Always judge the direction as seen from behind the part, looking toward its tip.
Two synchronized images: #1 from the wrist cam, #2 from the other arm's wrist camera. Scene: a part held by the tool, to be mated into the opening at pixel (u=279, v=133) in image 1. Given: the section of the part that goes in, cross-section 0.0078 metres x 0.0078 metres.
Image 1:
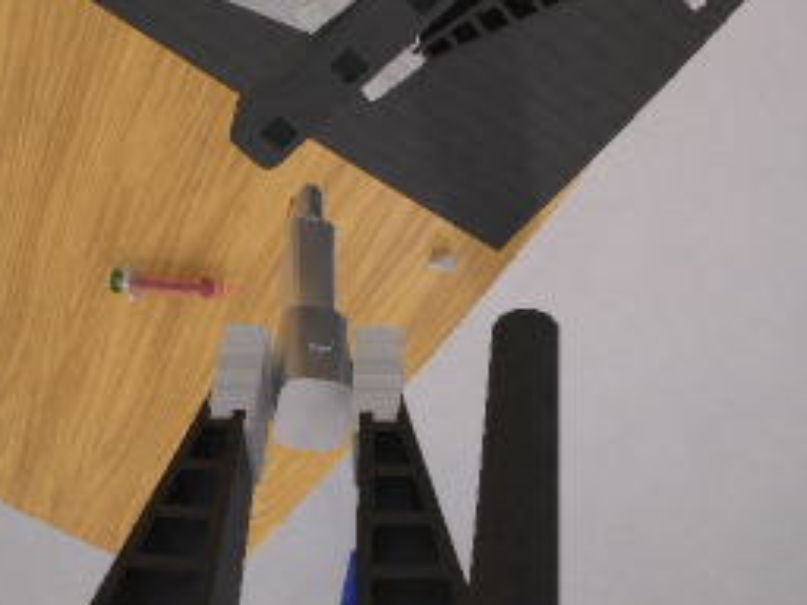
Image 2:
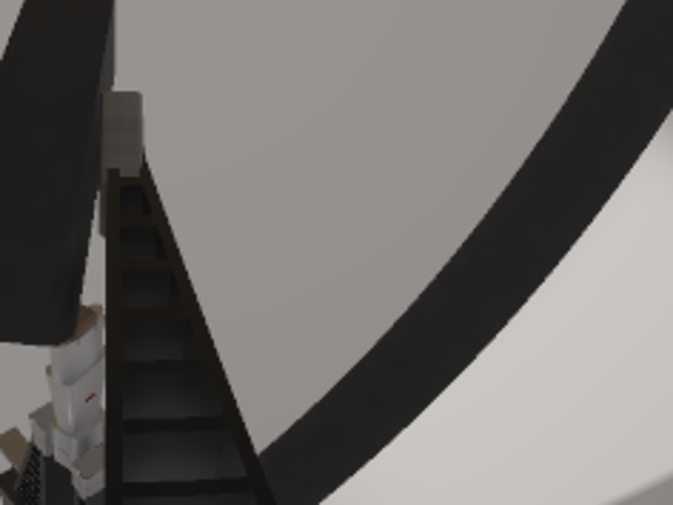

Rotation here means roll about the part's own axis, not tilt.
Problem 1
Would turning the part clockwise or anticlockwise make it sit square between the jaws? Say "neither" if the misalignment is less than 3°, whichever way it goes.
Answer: anticlockwise
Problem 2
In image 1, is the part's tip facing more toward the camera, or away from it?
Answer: away
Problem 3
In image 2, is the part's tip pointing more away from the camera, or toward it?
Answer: toward
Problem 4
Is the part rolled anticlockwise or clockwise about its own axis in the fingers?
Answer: clockwise
